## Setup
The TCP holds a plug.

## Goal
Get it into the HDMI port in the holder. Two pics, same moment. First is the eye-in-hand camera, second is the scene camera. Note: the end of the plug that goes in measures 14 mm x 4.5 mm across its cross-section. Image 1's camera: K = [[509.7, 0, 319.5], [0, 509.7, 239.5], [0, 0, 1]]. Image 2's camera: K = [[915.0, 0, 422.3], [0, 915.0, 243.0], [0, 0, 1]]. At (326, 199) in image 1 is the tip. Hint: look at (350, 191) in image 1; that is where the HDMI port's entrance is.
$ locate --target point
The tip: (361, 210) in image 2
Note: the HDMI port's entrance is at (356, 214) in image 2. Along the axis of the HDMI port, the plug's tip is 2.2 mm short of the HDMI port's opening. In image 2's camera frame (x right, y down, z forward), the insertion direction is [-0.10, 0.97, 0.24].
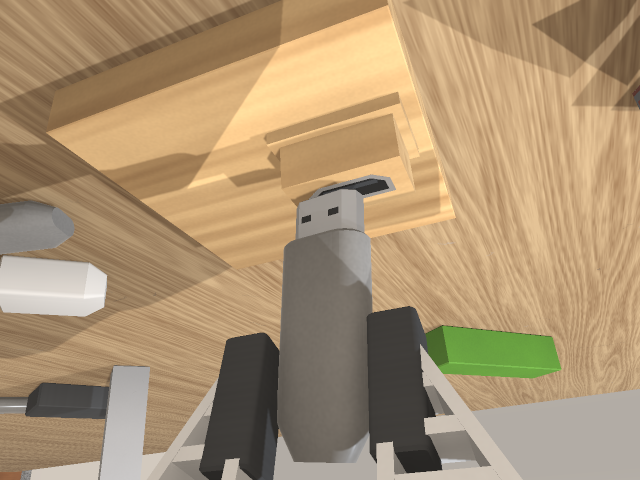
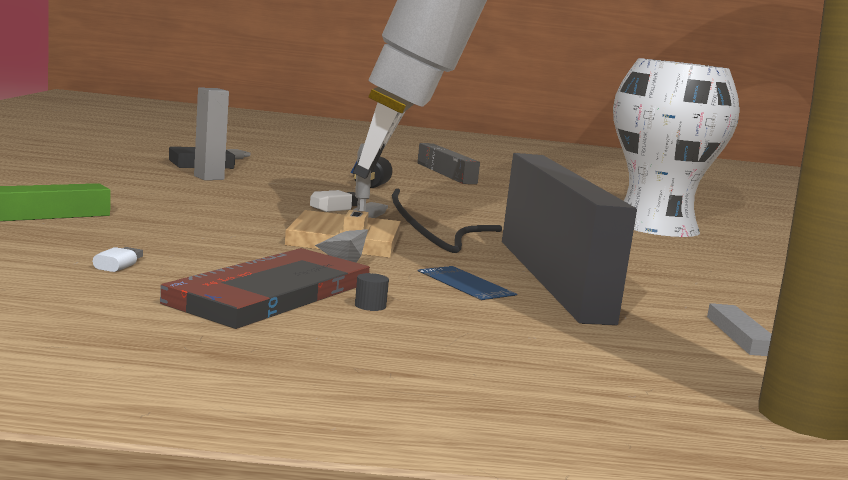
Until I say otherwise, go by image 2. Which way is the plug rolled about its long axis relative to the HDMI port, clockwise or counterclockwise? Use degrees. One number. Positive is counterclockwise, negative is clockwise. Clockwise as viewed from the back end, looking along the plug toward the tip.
14
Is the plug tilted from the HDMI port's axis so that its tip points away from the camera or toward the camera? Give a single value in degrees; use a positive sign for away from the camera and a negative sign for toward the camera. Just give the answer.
-6
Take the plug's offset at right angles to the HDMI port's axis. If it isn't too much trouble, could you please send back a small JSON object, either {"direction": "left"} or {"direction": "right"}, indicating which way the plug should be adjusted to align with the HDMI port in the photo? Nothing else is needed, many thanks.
{"direction": "left"}
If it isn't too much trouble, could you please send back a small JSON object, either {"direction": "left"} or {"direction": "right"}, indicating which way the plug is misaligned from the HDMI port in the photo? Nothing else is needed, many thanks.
{"direction": "right"}
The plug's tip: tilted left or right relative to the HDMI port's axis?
Right
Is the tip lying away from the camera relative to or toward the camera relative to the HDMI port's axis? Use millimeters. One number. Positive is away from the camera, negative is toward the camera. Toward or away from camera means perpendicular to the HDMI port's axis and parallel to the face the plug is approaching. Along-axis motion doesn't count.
4
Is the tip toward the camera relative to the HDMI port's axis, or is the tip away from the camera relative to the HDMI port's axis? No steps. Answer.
Away
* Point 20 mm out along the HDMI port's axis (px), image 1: (360, 284)
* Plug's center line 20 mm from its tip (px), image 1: (325, 299)
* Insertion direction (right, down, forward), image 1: [-0.07, -0.88, 0.46]
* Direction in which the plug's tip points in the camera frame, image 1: [0.01, -0.92, 0.39]
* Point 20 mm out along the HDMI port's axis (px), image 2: (359, 186)
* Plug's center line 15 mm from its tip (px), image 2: (362, 189)
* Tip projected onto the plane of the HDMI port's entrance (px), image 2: (361, 213)
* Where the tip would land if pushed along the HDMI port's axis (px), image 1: (325, 189)
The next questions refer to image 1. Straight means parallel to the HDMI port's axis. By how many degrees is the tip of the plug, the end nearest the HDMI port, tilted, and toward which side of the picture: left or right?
5° to the right
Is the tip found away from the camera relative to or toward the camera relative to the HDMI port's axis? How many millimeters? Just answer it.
1 mm toward
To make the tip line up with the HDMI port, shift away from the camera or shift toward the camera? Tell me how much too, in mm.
1 mm away
